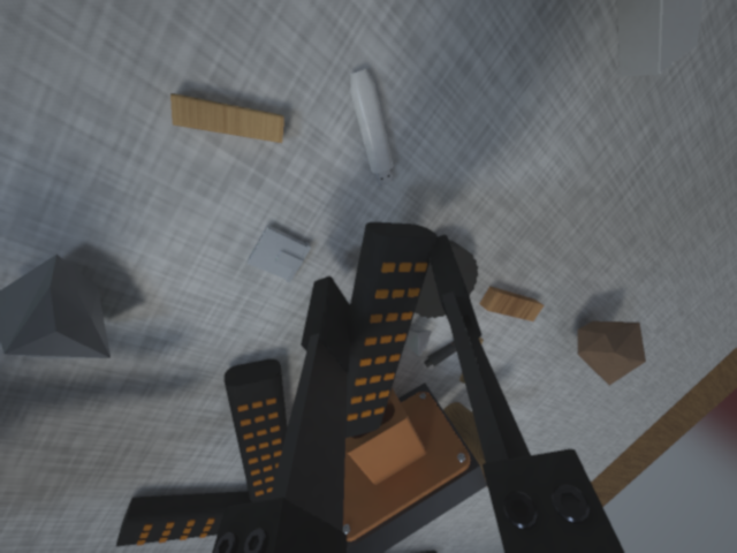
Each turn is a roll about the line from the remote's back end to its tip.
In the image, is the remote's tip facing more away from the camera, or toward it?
Away
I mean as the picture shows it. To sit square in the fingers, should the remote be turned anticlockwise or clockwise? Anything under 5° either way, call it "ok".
Clockwise
